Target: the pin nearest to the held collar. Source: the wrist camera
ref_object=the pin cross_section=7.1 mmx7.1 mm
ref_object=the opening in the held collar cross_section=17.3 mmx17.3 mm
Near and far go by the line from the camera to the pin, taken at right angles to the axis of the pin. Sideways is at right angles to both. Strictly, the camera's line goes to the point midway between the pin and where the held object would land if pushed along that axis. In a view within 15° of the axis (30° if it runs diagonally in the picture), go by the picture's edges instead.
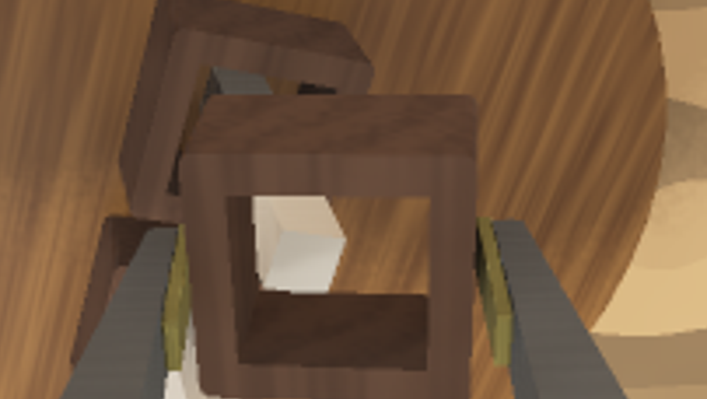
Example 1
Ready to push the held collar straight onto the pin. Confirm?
No. Tilt the held collar's rear end 17° right and 10° to the far side, pivoting on its leading end. Turn it 19° clockwise, as seen from its rear end. Move the held collar 5.5 mm left and 7.9 mm to the far side. Then slide it straight on.

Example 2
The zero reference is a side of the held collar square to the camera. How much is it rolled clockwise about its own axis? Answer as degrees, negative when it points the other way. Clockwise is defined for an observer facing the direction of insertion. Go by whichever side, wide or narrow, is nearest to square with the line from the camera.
-11

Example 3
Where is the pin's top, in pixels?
(304, 263)

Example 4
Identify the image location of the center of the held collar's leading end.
(342, 215)

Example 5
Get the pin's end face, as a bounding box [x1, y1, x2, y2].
[263, 229, 346, 295]

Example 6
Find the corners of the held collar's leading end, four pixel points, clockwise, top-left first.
(205, 92), (479, 93), (471, 329), (223, 322)

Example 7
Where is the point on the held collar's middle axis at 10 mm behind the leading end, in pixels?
(332, 266)

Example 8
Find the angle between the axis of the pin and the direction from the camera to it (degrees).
35°

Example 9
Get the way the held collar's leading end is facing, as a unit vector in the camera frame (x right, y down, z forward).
[0.15, -0.52, 0.84]

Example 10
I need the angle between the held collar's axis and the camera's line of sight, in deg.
28°

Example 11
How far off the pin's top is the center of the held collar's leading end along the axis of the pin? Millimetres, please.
6.9 mm

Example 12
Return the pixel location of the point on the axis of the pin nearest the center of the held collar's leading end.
(320, 299)

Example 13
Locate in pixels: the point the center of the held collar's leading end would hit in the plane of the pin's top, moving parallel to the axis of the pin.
(325, 181)
